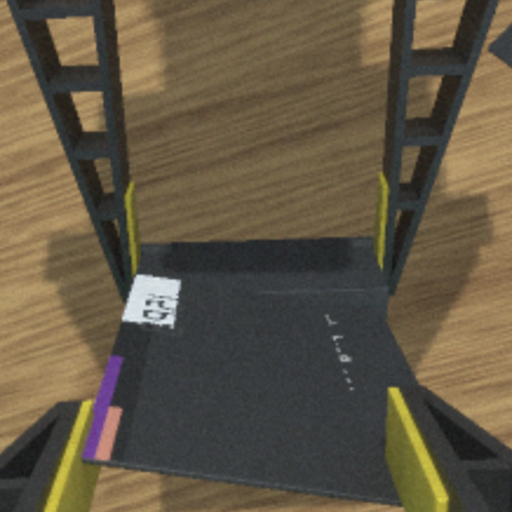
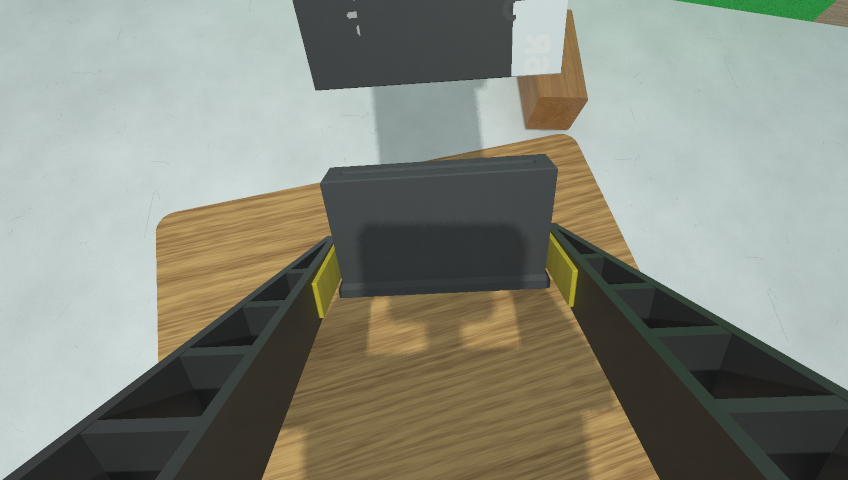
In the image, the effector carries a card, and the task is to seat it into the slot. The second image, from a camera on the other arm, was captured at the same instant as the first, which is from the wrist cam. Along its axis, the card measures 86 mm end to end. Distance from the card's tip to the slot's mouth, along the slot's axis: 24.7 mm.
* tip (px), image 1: x=258, y=293
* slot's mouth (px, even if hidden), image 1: x=256, y=314
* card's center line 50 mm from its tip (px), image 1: x=269, y=381
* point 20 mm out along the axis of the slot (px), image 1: x=257, y=345
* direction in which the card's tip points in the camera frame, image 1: [0.03, -0.45, 0.89]
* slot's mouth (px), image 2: x=436, y=167
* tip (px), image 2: x=429, y=82
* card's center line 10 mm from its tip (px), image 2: x=424, y=30
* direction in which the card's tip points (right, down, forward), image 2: [0.10, 0.82, 0.56]
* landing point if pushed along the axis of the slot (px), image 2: x=435, y=187
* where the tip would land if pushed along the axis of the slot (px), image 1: x=258, y=259
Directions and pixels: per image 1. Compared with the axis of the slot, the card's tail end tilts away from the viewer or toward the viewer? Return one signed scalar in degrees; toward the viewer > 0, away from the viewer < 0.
2.7
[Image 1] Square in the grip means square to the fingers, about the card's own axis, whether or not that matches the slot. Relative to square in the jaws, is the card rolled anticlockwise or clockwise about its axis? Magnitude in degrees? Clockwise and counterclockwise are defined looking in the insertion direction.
clockwise, 11.5°
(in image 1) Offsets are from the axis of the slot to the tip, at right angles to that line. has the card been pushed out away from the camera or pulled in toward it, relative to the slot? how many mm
pulled in toward the camera, 14.3 mm
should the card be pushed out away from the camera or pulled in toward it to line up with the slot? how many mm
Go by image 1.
pushed out away from the camera, 14.3 mm
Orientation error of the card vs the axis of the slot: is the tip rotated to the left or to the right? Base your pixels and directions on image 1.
left
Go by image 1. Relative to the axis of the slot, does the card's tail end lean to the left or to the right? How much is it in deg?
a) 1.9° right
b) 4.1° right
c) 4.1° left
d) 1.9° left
a
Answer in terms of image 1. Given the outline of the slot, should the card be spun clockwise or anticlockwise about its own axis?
anticlockwise
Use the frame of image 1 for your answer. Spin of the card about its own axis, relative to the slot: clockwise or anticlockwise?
clockwise
